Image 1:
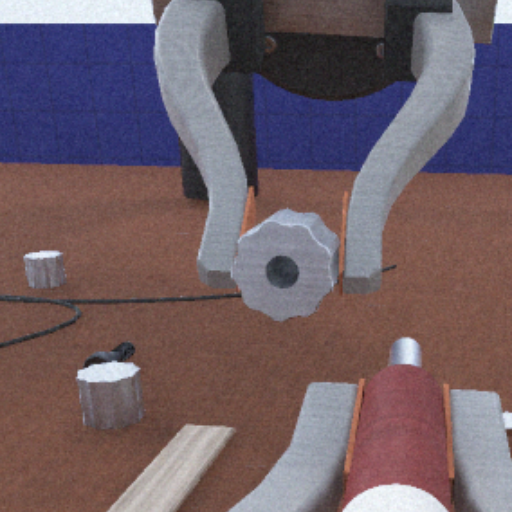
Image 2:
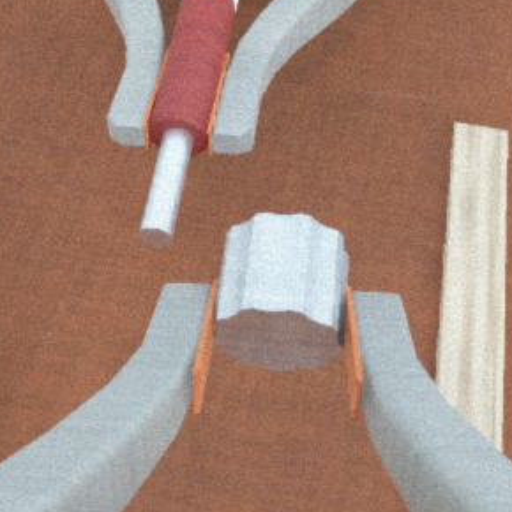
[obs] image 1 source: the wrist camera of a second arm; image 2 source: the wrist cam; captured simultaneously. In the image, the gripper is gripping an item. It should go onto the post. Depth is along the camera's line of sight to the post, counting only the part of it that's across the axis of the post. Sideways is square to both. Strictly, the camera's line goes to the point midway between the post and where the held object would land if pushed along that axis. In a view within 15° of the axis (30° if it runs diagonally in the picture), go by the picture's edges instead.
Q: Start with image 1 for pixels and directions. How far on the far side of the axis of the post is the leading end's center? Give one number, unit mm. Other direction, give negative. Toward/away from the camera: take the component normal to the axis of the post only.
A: -3.4
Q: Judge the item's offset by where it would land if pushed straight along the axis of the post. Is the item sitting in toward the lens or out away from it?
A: in
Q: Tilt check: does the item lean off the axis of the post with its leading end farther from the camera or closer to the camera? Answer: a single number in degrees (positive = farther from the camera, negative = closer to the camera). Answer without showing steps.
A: 0
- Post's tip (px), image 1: (405, 353)
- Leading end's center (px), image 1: (282, 272)
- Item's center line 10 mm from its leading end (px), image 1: (291, 262)
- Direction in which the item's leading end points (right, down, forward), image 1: [-0.03, 0.35, -0.94]
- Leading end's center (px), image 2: (286, 248)
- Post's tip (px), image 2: (155, 237)
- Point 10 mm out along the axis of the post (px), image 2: (144, 287)
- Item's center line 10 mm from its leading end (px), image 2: (280, 306)
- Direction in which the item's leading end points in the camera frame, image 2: [0.11, -0.84, 0.52]
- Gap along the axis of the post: 7.8 mm
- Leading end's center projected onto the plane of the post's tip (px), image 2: (291, 207)
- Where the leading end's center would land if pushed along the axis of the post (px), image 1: (274, 281)
